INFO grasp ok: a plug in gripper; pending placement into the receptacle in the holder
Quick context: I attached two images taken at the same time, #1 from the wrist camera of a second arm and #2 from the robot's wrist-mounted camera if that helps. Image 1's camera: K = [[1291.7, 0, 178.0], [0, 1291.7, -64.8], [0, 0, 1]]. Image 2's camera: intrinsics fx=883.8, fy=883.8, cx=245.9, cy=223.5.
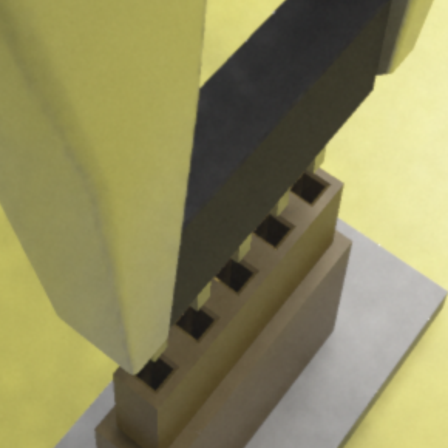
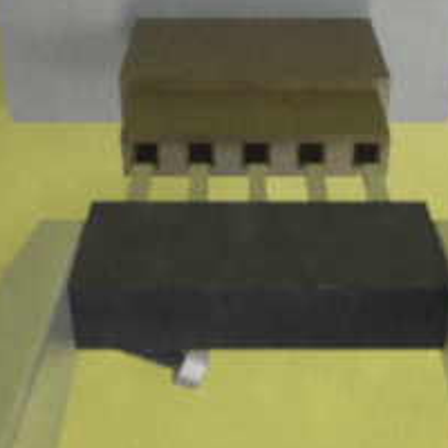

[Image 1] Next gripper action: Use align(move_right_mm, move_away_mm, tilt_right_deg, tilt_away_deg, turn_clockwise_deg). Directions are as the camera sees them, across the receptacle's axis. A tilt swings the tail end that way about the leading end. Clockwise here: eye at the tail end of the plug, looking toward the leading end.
align(0.0, -0.3, 0, 0, 0)
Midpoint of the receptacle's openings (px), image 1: (234, 273)
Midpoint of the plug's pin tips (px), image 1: (236, 250)
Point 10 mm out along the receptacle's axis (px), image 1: (237, 233)
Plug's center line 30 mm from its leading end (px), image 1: (247, 110)
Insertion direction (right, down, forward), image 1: [-0.01, 0.67, 0.74]
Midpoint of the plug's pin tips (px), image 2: (257, 172)
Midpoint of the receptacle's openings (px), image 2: (255, 155)
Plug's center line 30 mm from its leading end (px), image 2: (260, 303)
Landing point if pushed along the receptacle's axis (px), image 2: (256, 154)
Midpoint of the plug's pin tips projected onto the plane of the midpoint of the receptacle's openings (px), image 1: (234, 271)

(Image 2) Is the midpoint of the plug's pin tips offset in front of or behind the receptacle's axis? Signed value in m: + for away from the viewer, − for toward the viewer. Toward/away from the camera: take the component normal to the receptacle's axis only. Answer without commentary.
-0.0002
